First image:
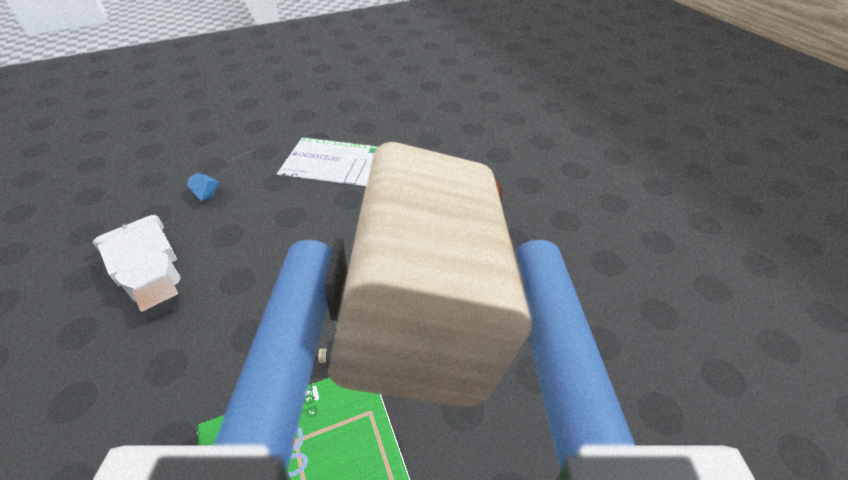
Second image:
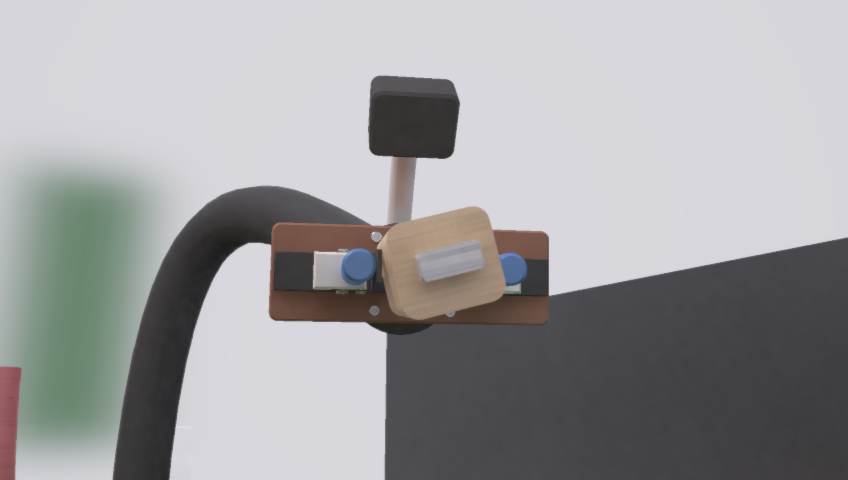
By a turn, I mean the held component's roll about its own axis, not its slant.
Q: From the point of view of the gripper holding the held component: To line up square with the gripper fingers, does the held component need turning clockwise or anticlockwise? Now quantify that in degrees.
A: Anticlockwise, 15°

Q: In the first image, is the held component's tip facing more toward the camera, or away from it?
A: Away

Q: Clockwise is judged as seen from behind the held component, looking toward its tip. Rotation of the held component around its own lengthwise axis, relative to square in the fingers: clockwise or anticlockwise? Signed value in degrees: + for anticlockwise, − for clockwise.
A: -15

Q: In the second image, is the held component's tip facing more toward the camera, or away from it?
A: Toward

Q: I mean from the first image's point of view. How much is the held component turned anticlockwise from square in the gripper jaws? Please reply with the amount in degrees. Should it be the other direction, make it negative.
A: -15
